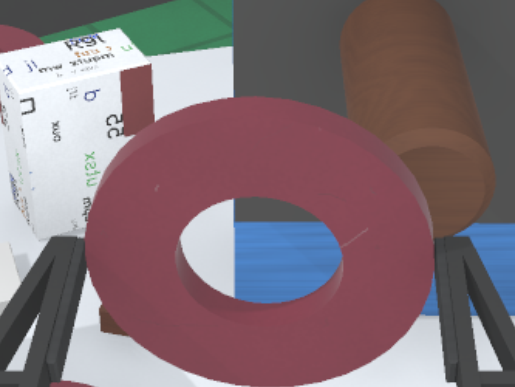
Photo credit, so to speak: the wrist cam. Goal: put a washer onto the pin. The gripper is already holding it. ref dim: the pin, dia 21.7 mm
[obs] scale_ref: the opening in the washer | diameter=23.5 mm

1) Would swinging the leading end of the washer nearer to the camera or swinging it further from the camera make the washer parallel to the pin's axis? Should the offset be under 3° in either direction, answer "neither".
neither
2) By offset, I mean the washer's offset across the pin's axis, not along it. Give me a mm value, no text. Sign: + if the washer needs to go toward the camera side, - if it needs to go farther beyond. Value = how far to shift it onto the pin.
-4.7
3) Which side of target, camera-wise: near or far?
Near.
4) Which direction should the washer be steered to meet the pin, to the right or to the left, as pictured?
It should be steered to the right.
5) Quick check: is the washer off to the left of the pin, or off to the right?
It's off to the left.
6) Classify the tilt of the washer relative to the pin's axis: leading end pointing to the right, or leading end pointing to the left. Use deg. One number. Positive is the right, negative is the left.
+4.9
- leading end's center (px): (262, 241)
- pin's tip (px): (427, 194)
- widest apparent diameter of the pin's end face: 115 px
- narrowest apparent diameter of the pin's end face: 92 px
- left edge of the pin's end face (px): (370, 200)
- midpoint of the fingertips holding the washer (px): (260, 247)
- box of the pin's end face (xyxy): [370, 146, 484, 239]
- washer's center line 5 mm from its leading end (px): (259, 263)
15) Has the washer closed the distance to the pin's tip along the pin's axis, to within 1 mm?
no
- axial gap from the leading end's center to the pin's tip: 13.6 mm
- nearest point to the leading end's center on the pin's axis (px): (438, 248)
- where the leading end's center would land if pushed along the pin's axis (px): (261, 187)
